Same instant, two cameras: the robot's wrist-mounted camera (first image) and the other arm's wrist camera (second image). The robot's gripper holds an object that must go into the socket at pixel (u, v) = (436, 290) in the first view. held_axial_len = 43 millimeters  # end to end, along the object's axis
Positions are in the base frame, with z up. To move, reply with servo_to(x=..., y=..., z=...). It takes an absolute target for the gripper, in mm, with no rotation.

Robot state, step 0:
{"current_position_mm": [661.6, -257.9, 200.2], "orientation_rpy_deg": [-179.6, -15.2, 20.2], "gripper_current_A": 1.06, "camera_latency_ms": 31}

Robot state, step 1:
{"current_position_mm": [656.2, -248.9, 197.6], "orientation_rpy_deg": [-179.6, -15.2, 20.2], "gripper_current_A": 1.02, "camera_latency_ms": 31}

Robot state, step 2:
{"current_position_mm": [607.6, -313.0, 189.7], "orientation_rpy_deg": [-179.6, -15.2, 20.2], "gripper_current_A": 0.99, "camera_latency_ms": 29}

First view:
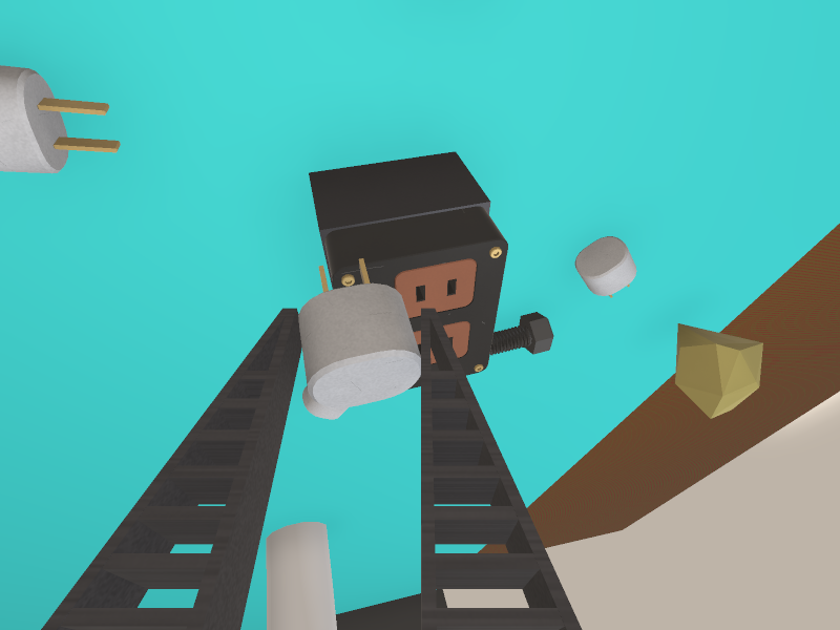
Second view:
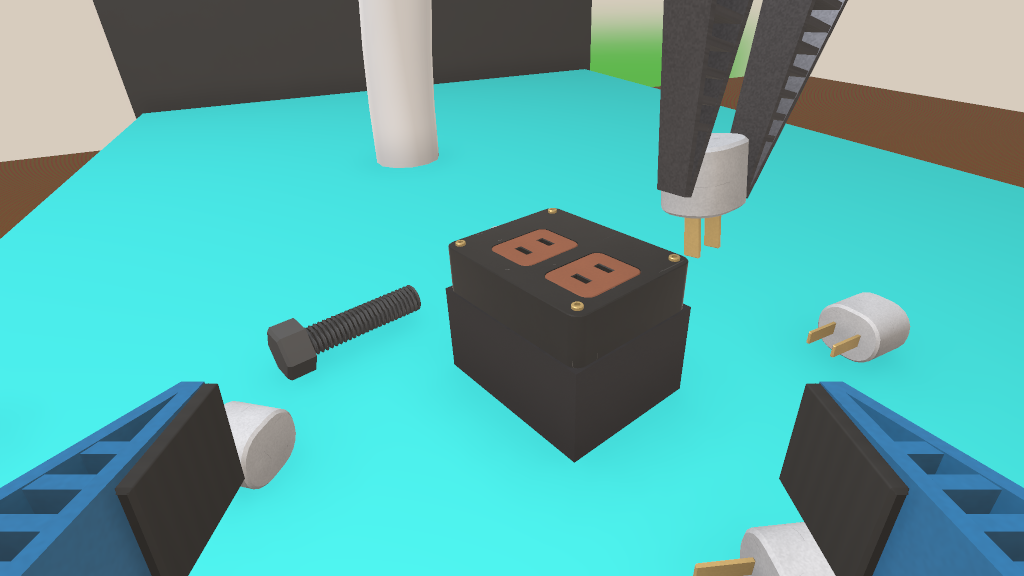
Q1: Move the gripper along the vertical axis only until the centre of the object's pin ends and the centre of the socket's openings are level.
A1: servo_to(x=607.6, y=-313.0, z=182.7)

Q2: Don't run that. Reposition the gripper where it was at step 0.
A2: servo_to(x=661.6, y=-257.9, z=200.2)
